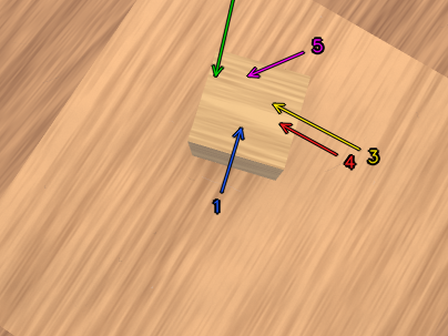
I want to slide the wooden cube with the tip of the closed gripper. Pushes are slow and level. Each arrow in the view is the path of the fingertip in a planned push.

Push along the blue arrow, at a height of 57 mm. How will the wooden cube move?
It slides along with almost no turn.
